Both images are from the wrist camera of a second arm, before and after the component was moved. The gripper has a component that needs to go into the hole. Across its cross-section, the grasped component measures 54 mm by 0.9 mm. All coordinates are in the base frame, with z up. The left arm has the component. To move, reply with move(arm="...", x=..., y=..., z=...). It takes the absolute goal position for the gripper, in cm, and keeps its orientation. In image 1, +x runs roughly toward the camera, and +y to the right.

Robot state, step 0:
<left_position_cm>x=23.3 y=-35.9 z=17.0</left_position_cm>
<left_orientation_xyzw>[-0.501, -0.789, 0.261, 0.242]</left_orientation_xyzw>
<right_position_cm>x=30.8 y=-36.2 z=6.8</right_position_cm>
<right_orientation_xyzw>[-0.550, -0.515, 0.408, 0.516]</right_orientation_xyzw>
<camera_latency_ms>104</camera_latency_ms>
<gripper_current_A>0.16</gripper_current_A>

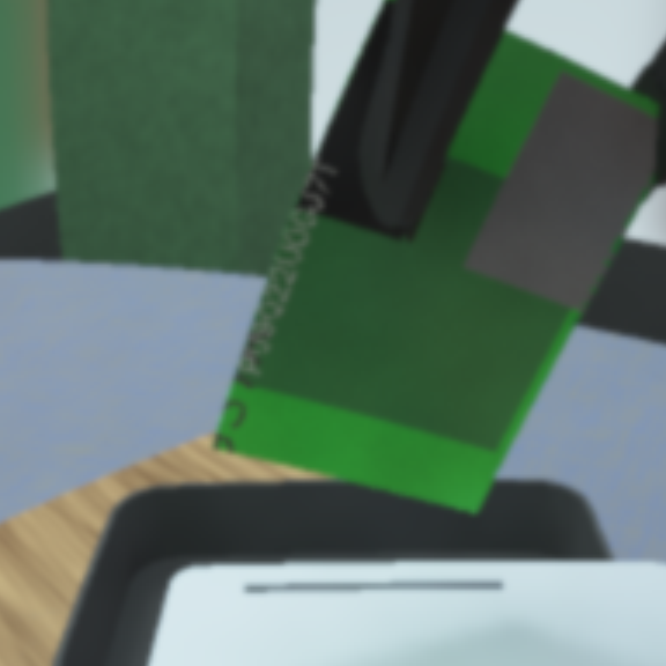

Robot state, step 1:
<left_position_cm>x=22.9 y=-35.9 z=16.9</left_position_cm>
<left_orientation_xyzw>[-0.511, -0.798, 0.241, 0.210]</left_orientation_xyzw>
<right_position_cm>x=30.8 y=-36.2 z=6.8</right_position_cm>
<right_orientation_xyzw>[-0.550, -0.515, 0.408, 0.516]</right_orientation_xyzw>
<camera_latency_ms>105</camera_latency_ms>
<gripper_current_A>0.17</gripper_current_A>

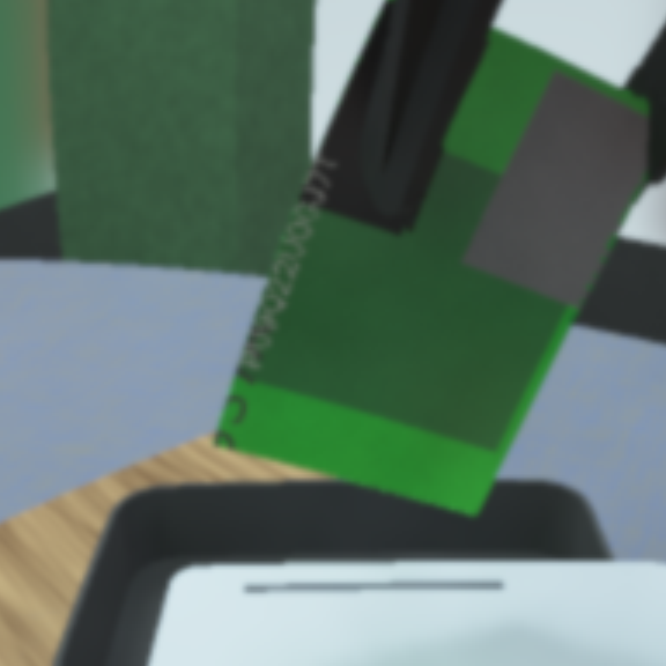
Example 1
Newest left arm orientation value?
[-0.511, -0.798, 0.241, 0.210]
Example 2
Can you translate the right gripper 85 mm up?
move(arm="right", x=30.8, y=-36.2, z=15.3)
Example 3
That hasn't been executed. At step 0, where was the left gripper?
x=23.3 y=-35.9 z=17.0
